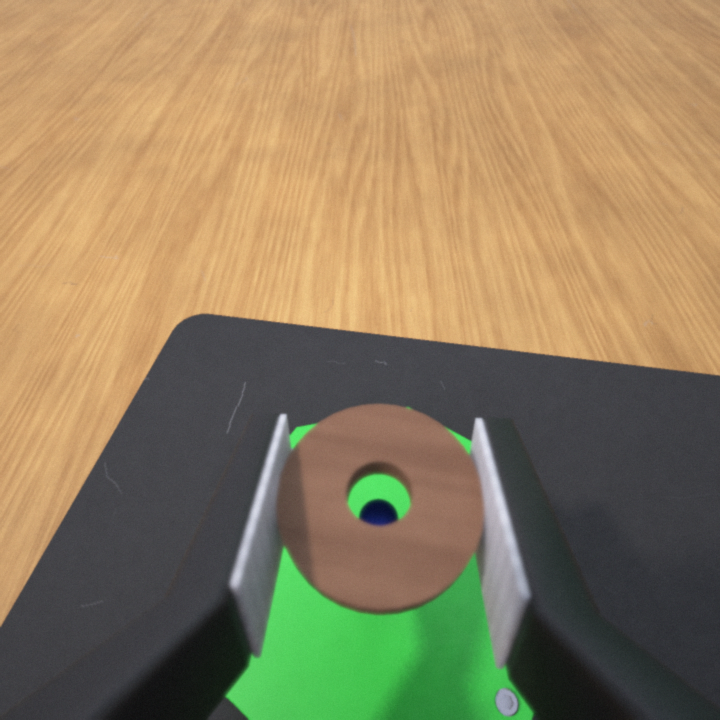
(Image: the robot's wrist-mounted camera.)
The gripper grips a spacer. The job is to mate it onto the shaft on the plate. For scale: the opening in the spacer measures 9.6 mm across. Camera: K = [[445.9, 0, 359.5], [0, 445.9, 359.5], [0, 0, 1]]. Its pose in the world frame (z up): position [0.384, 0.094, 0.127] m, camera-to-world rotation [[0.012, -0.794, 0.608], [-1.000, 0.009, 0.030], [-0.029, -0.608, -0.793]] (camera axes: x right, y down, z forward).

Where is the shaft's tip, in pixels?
[378, 518]
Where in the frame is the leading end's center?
[379, 504]
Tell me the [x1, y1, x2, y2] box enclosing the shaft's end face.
[358, 498, 398, 538]
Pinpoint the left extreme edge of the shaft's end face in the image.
[358, 517]
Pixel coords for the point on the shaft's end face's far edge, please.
[378, 498]
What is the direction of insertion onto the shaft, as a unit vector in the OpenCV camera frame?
[0.03, 0.61, 0.79]
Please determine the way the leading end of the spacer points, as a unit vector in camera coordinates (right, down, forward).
[0.03, 0.61, 0.79]
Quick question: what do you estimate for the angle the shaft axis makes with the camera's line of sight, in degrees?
17.9
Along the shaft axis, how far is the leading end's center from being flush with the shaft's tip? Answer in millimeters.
10.6 mm
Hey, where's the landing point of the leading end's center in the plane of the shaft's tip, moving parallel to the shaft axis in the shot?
[378, 525]
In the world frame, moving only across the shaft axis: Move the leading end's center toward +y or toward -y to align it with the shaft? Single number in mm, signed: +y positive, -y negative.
0.0
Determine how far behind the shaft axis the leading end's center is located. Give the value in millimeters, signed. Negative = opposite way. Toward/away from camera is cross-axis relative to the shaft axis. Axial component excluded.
-1.3
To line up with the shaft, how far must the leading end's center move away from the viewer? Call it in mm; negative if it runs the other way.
1.3
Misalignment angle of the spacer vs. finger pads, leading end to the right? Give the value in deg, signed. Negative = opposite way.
0.0
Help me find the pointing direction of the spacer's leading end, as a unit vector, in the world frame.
[0.00, 0.00, -1.00]
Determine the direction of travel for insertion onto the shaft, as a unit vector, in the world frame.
[0.00, 0.00, -1.00]
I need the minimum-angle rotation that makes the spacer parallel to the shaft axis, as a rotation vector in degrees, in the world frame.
[0, 0, 0]
